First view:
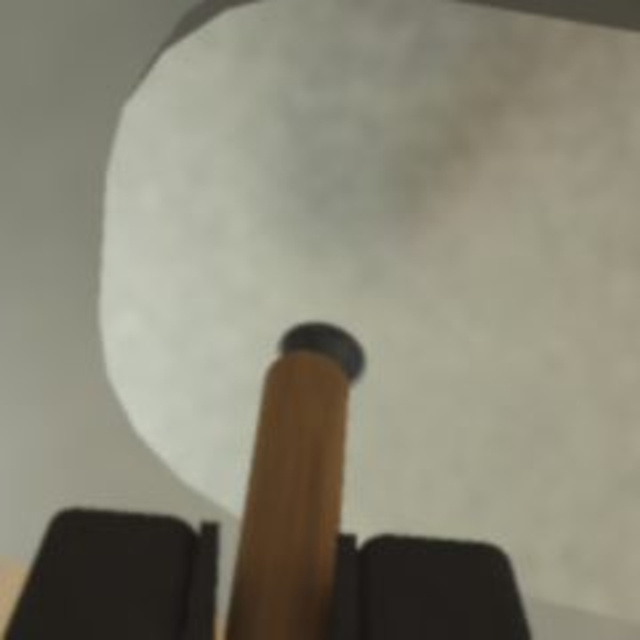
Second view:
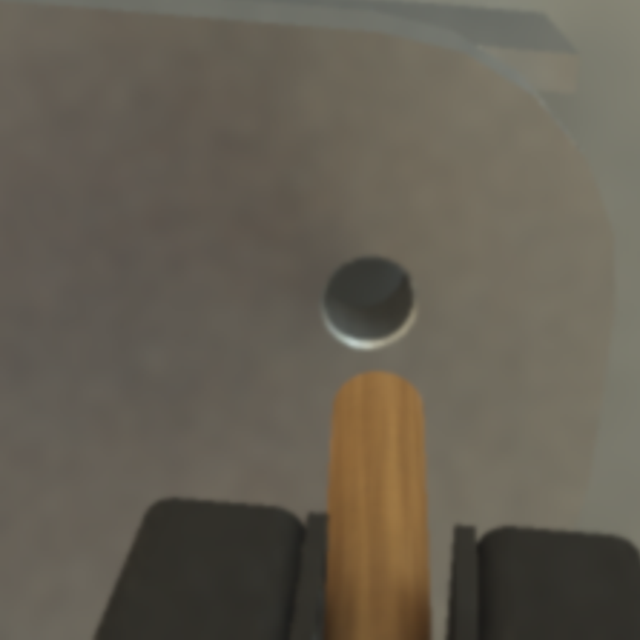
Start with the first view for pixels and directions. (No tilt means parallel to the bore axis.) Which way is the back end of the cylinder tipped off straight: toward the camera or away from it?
The back end is tipped toward the camera.
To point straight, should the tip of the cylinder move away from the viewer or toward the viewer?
toward
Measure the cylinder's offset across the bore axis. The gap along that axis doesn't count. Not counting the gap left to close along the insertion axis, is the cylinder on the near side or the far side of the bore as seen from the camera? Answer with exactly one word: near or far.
near
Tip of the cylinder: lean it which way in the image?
Right
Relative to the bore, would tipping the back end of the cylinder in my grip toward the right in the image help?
No
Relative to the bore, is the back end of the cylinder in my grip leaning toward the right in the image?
Yes
